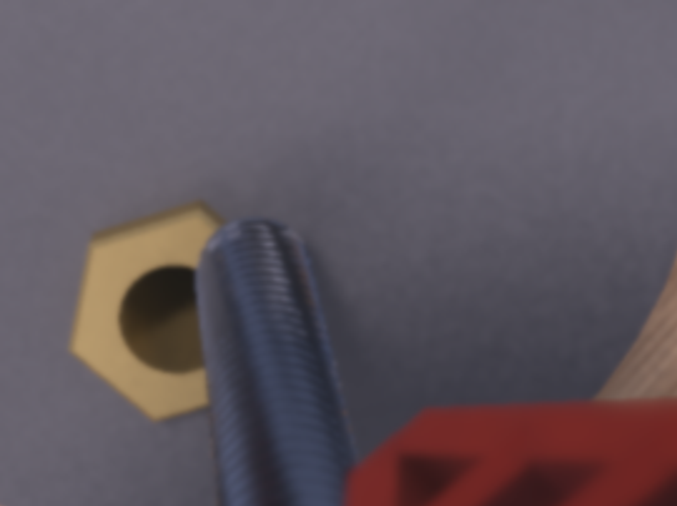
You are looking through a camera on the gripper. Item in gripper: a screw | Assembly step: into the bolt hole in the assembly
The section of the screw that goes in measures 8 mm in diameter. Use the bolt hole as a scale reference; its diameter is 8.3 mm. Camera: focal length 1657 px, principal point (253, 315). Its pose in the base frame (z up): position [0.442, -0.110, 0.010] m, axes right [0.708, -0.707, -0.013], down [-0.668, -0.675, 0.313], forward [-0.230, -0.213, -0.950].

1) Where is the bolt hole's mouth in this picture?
(176, 319)
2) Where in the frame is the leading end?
(253, 267)
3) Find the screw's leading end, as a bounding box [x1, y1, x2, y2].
[197, 215, 308, 317]
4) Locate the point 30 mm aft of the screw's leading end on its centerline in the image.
(289, 496)
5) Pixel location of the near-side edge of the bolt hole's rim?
(182, 264)
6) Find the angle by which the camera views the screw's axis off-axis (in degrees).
24.0°
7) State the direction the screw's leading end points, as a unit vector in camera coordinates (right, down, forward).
[-0.06, -0.43, 0.90]
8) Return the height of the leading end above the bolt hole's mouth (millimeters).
3.0 mm
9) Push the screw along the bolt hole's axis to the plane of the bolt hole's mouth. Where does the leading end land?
(253, 254)
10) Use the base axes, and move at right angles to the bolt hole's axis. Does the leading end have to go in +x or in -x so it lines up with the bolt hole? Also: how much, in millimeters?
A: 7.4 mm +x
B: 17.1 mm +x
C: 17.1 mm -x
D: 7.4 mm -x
D
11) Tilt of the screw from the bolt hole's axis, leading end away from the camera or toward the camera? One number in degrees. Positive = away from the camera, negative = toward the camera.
-6.6
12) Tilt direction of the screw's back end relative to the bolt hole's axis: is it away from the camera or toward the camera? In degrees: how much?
Away, 6.6°
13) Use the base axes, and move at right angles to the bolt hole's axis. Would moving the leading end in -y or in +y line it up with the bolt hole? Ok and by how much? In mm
+y, 0.5 mm
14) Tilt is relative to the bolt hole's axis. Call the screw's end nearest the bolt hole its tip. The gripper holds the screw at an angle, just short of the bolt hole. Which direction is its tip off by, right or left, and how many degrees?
Left, 5.3 degrees
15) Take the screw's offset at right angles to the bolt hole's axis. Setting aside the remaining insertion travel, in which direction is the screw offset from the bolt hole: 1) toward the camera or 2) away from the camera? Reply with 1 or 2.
1
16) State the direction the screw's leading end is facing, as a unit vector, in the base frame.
[0.03, 0.14, -0.99]
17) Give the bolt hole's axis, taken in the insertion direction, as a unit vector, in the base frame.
[0.00, 0.00, -1.00]
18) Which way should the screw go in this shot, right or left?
It should go left.
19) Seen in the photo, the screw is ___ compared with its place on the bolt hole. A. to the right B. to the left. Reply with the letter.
A
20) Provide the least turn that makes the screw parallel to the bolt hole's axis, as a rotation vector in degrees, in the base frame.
[-8, 2, 0]
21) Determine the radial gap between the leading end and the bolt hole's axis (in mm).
7.4 mm
